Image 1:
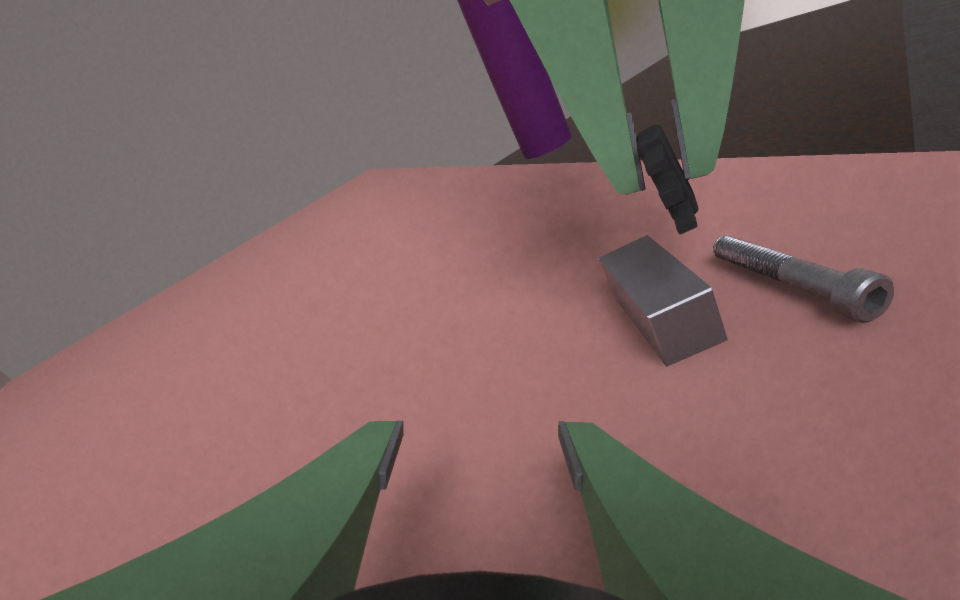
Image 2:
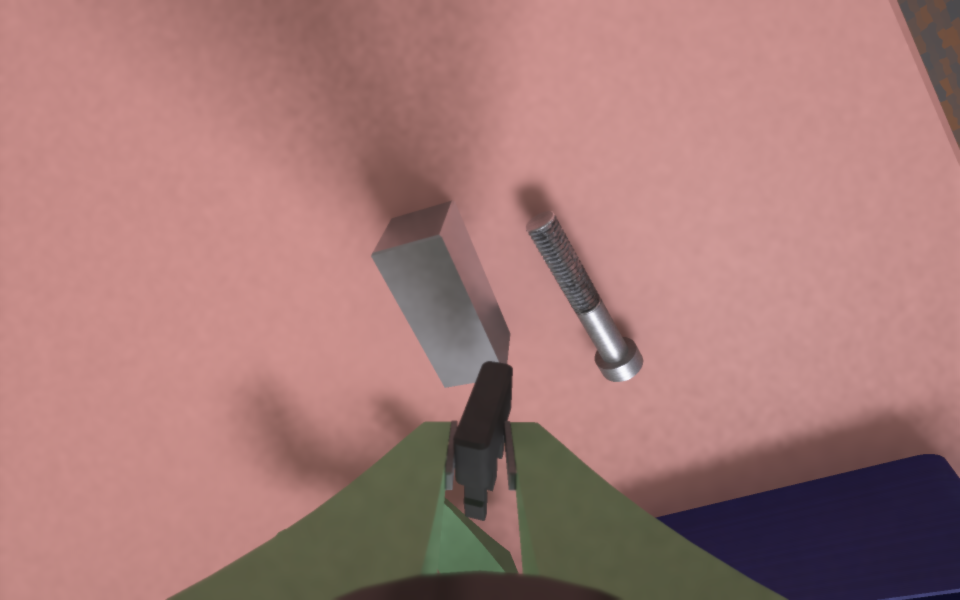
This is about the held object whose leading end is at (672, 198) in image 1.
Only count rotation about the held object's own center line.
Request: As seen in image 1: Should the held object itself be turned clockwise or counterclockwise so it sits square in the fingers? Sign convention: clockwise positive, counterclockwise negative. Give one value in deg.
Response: +15

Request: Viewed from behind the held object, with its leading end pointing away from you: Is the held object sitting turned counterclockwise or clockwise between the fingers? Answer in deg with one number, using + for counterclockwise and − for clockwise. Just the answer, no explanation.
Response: -15

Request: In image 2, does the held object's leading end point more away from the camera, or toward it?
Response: Away
